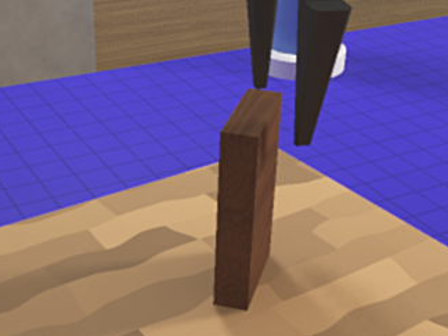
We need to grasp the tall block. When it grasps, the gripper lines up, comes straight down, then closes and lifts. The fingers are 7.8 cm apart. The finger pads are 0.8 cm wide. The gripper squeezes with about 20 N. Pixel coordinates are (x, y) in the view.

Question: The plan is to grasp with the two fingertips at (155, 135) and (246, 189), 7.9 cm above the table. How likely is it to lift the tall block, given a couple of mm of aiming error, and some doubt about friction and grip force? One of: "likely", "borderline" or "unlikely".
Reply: borderline
